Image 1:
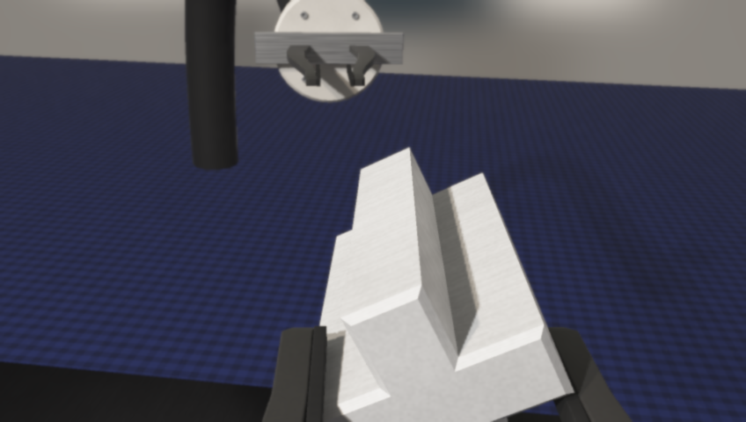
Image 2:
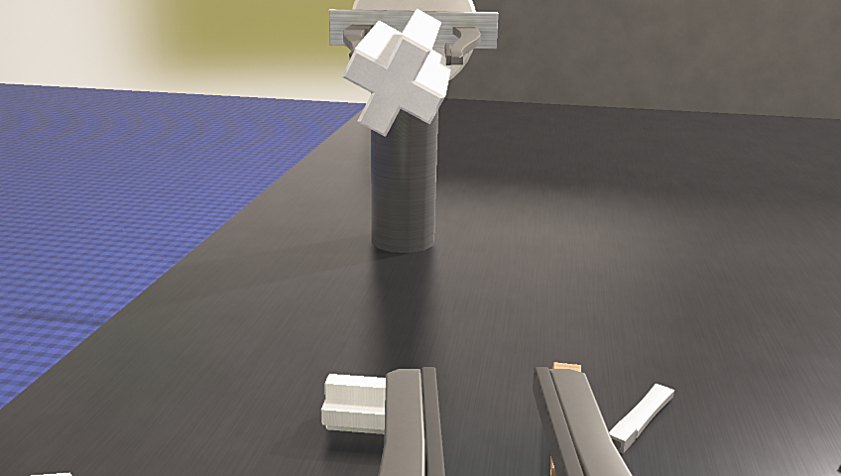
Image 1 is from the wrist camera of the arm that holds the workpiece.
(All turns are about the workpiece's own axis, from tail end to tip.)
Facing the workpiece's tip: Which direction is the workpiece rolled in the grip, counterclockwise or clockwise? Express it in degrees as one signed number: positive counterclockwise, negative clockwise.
-27
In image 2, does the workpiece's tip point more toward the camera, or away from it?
Toward
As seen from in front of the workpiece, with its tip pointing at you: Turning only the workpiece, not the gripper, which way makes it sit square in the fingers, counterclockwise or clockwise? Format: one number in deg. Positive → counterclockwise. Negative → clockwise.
27
